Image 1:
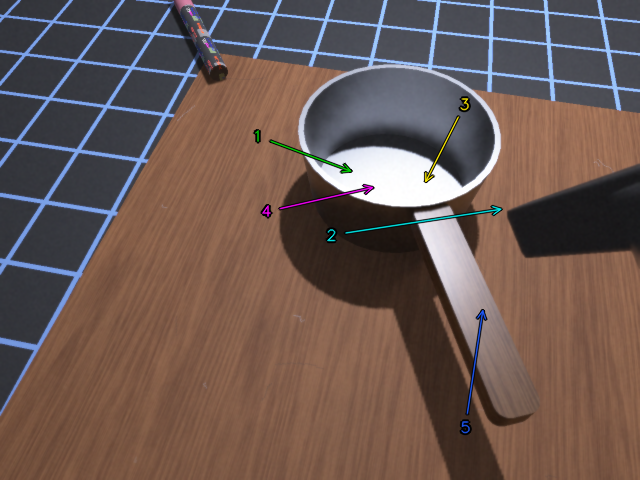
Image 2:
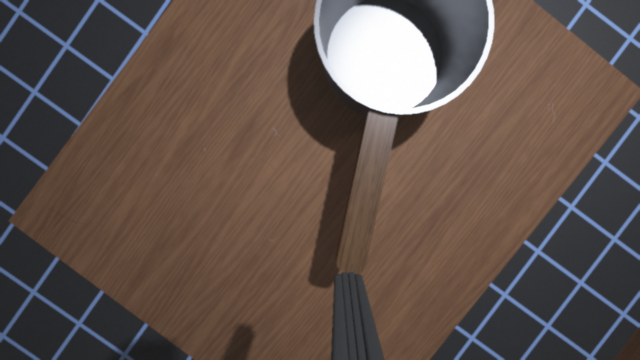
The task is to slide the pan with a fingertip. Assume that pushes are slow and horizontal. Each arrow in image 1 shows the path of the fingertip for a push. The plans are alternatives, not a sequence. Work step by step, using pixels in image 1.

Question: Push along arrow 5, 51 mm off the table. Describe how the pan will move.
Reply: Center of mass: (396, 175)
Path: (467, 413) to (482, 310)
Looking along the push, its line passes 66 mm right of the center of mass.
Pushing on the right turns it counterclockwise.
Answer: It slides, and turns counterclockwise by about 10° (seen from above).

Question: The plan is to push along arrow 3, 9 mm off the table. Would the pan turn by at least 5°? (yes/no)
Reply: Center of mass: (396, 175)
Path: (458, 116) to (425, 181)
Looking along the push, its line passes 18 mm left of the center of mass.
Pushing on the left turns it clockwise.
Answer: yes
